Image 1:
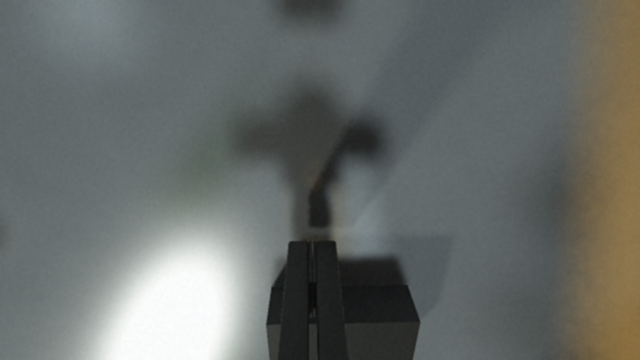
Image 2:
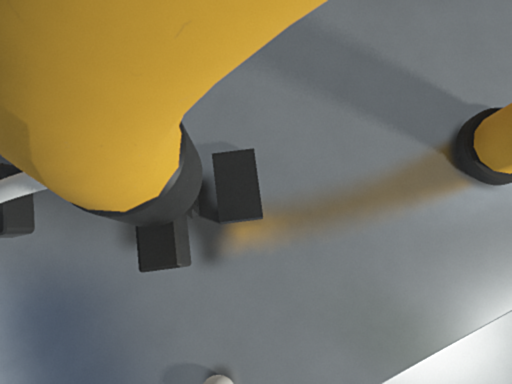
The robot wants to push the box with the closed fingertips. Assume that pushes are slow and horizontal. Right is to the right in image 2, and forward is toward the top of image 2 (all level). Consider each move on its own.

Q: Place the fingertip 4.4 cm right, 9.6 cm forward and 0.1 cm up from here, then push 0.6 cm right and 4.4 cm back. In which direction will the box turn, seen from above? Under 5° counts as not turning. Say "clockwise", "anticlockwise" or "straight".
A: straight

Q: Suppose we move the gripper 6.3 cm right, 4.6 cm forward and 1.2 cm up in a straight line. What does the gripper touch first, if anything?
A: The box

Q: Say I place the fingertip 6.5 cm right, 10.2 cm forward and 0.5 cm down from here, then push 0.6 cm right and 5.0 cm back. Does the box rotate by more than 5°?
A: Yes
